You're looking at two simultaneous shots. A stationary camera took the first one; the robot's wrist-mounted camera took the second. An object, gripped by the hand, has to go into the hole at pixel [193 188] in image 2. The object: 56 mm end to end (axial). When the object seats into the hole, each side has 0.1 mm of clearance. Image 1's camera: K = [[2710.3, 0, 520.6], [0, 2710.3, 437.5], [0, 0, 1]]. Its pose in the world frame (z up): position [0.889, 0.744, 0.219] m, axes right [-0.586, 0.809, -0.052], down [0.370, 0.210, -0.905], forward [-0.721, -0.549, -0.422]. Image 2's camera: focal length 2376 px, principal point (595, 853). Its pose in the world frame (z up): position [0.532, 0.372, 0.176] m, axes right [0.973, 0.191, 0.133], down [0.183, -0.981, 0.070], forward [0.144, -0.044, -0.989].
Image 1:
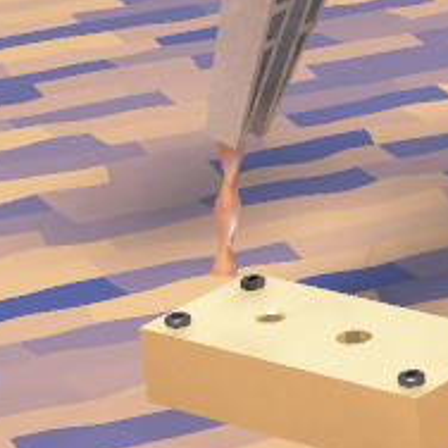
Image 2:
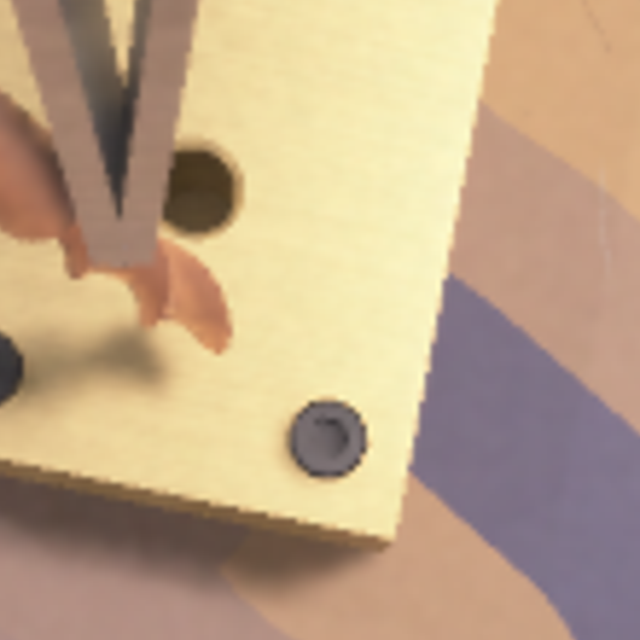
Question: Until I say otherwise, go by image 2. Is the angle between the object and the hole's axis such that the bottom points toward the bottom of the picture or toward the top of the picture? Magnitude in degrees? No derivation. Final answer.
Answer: down, 2.7°
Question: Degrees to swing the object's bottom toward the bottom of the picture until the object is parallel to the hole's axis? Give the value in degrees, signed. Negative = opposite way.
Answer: -2.7
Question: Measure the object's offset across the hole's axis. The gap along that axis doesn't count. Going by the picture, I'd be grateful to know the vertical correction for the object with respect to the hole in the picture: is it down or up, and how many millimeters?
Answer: Up, 9 mm
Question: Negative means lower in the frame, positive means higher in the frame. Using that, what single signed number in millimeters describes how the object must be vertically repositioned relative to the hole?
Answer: +9 mm
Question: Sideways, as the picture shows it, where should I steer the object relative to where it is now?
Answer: Further left
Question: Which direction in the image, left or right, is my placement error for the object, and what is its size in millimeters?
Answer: Right, 1 mm
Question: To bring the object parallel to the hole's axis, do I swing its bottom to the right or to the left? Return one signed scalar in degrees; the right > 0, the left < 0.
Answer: -13.2
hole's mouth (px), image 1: (270, 316)
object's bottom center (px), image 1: (223, 276)
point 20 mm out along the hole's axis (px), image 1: (261, 222)
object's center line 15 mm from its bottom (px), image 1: (228, 201)
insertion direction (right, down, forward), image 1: [0.05, 0.91, 0.42]
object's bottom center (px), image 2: (202, 317)
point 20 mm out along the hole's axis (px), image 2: (181, 116)
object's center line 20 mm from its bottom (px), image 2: (105, 242)
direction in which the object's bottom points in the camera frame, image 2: [0.10, -0.02, 0.99]
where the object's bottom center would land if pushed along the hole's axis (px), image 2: (206, 336)
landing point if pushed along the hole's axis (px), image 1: (227, 312)
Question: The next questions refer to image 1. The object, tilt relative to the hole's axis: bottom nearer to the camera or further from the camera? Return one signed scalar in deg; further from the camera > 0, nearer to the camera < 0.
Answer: -9.8
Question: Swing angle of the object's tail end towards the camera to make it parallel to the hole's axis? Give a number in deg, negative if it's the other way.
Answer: 9.8
